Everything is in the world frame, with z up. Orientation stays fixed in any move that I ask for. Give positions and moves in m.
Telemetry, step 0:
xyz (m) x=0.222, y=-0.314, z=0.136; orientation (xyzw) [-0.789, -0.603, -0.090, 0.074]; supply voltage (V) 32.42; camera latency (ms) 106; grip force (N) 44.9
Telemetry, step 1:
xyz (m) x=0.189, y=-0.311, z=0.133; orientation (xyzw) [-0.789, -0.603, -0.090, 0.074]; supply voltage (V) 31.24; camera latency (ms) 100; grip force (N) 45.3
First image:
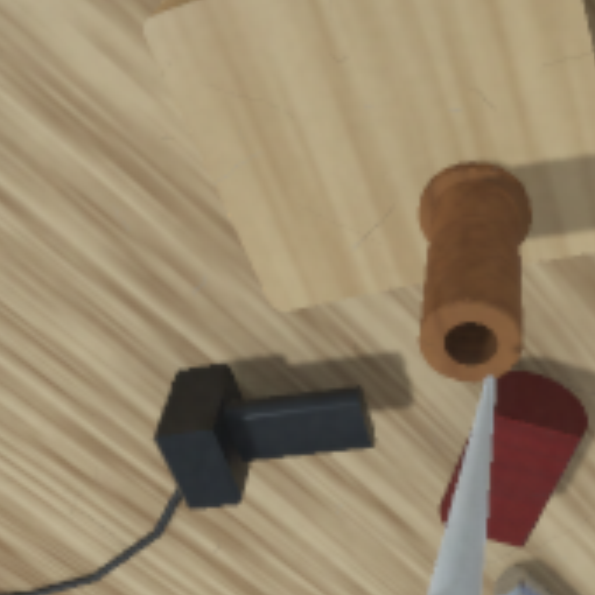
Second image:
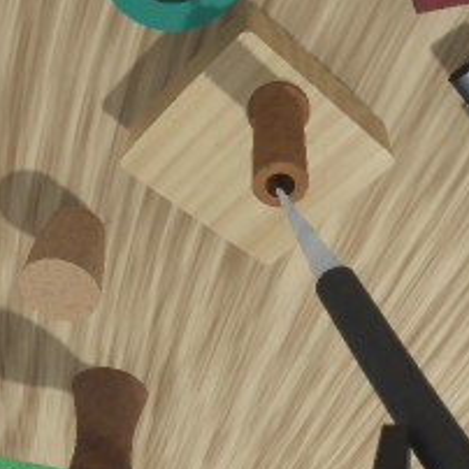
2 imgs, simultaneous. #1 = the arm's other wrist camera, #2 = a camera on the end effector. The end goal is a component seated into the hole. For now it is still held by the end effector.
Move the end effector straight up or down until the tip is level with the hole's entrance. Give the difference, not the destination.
x=0.000, y=0.000, z=-0.006
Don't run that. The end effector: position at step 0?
x=0.222, y=-0.314, z=0.136
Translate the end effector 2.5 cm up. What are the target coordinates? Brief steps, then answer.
Now at x=0.189, y=-0.311, z=0.133
Move by x=0.000, y=0.000, z=0.025
x: 0.189 + 0.000 = 0.189
y: -0.311 + 0.000 = -0.311
z: 0.133 + 0.025 = 0.158
So: x=0.189, y=-0.311, z=0.158
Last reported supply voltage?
31.24 V
